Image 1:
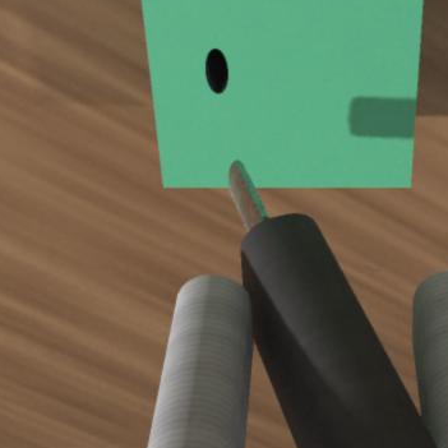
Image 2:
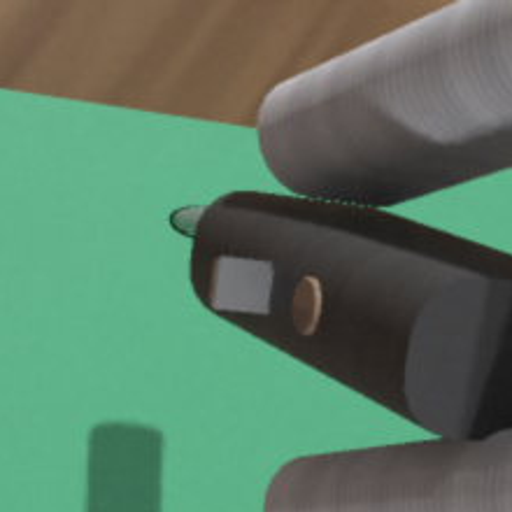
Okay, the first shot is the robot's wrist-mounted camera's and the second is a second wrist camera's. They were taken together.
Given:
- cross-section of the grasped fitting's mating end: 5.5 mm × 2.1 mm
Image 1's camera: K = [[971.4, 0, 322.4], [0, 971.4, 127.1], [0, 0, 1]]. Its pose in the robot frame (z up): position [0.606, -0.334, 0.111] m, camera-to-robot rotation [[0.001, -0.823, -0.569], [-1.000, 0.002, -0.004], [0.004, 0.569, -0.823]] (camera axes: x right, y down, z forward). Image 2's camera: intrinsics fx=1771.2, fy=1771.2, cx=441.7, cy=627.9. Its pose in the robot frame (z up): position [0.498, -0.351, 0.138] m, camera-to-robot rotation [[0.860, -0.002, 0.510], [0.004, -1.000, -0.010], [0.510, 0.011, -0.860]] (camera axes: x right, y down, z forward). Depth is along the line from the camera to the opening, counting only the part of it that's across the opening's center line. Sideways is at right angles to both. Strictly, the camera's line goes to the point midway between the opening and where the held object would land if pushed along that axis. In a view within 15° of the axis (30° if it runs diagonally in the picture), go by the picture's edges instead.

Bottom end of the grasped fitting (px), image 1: (237, 179)
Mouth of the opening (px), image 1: (216, 71)
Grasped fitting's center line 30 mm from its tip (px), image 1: (338, 396)
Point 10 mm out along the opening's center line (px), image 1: (208, 121)
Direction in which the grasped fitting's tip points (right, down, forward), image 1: [-0.34, -0.54, 0.77]
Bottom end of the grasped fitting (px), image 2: (210, 222)
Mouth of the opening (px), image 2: (207, 224)
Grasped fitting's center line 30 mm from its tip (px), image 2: (422, 314)
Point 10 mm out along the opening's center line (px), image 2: (265, 197)
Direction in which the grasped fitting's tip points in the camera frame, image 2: [-0.47, -0.34, 0.81]
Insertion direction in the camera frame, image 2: [-0.51, -0.01, 0.86]
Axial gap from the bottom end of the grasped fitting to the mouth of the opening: 13 mm
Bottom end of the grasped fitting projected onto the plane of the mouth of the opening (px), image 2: (138, 256)
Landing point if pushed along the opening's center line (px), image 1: (245, 110)
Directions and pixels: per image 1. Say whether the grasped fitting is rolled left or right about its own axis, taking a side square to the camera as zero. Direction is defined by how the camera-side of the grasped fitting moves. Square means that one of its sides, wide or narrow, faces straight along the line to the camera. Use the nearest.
Right
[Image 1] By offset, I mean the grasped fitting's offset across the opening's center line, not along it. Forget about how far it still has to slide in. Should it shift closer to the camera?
Yes
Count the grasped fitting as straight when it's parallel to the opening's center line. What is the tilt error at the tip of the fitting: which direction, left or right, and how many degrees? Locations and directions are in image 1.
Left, 19°
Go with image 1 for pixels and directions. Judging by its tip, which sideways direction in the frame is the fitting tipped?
Left
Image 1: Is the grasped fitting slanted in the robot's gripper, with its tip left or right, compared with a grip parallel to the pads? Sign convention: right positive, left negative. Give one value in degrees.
-19
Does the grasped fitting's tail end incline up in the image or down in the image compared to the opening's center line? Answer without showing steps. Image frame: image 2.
Down
